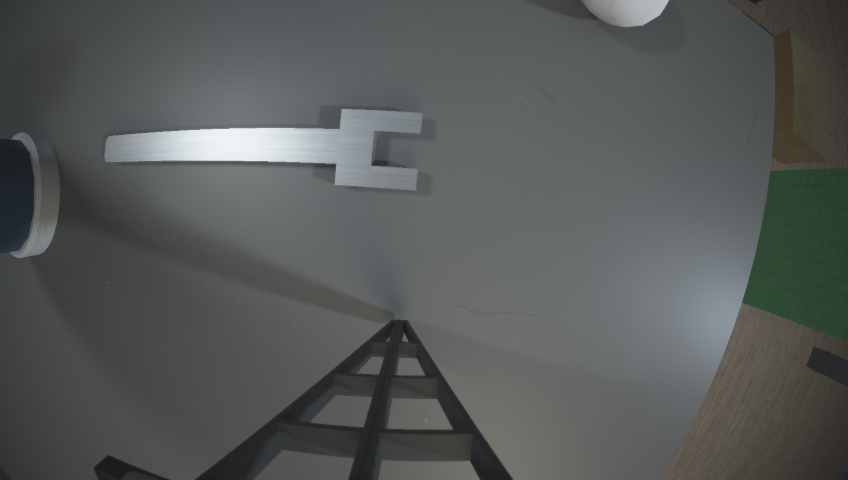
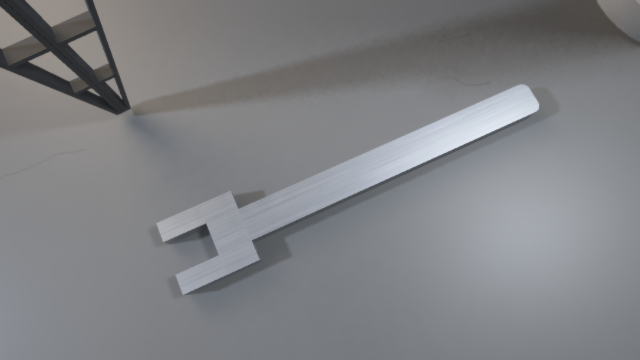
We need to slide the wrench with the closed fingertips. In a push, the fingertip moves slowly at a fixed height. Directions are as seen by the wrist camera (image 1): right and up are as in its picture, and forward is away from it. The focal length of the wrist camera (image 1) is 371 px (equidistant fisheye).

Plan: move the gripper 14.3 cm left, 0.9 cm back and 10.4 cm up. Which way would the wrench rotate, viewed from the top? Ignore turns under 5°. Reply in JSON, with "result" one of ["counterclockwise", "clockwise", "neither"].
{"result": "clockwise"}

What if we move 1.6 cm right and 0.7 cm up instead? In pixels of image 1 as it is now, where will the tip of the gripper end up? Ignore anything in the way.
(436, 309)
